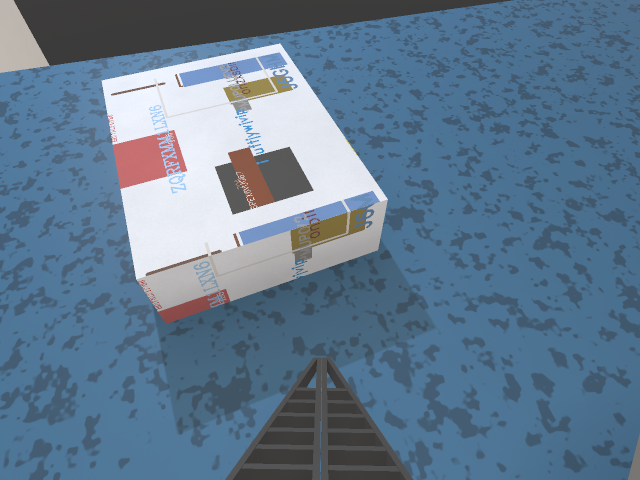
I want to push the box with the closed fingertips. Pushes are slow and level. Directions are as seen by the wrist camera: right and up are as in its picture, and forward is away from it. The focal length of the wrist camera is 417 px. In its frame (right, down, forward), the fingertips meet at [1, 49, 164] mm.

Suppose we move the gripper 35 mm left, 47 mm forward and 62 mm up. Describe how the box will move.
It slides along with almost no turn.

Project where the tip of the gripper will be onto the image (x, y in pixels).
[252, 213]

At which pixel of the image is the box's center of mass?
[232, 160]
